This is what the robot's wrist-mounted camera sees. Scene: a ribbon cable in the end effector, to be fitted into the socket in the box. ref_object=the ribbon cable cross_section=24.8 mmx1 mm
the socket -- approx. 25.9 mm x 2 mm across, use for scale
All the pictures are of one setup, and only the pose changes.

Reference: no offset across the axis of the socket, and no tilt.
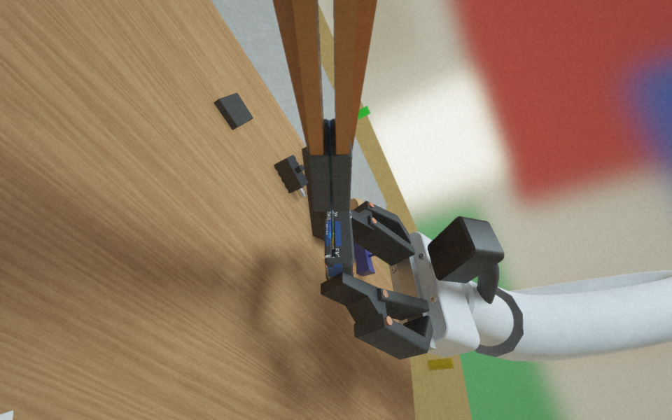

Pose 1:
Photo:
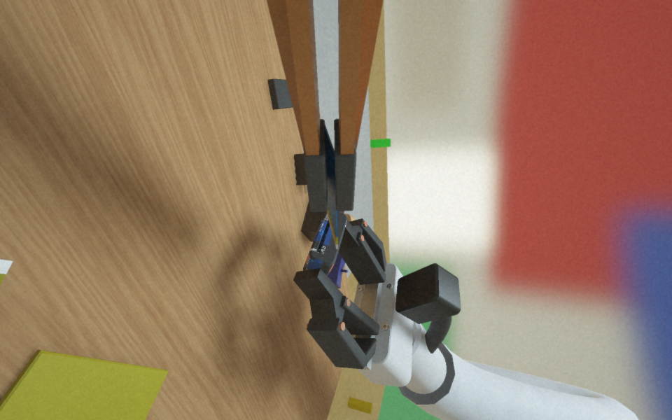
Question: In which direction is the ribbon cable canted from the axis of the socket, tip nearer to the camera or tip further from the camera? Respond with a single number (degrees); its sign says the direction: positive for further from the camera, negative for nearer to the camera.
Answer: 6
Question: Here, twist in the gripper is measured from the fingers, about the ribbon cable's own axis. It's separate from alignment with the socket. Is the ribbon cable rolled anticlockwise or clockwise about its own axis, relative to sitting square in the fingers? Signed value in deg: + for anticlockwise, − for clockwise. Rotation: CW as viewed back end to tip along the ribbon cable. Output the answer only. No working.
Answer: 11
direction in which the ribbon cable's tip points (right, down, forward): [0.02, 0.66, 0.75]

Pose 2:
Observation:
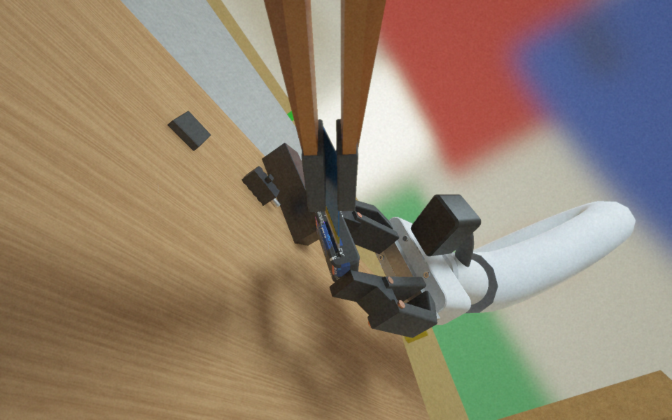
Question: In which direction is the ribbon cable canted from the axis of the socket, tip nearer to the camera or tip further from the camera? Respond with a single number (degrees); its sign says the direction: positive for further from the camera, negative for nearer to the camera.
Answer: 0
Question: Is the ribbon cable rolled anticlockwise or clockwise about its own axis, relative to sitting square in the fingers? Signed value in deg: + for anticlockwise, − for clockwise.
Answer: 16
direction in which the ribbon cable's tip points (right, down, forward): [0.02, 0.65, 0.76]
